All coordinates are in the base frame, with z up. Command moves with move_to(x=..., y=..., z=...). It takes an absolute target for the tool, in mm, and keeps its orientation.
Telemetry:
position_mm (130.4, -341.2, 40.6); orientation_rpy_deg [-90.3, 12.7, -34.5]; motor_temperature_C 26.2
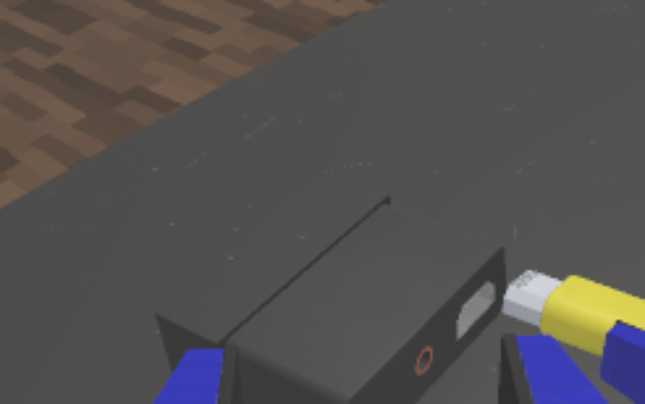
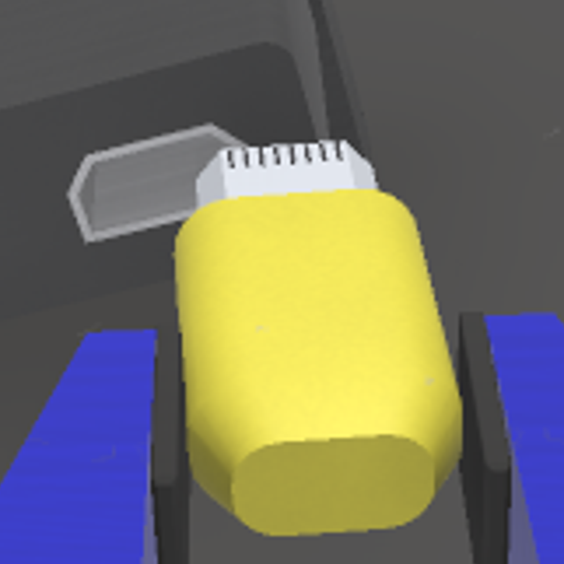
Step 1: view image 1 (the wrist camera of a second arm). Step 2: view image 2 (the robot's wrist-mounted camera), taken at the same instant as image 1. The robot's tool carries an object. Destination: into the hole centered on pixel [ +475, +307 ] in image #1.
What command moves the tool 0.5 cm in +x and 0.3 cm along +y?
move_to(x=135.4, y=-338.2, z=40.6)
